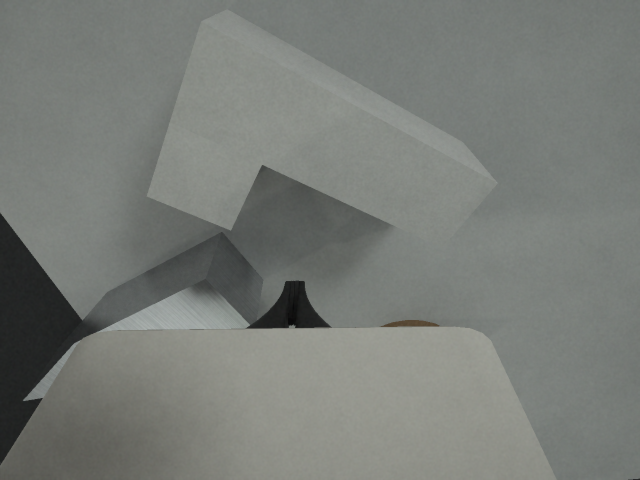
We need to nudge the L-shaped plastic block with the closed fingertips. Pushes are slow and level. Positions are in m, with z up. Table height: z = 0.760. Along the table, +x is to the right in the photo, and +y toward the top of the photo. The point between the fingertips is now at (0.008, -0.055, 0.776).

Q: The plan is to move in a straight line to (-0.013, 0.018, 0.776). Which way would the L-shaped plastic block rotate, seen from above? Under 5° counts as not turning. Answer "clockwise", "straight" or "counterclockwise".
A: clockwise
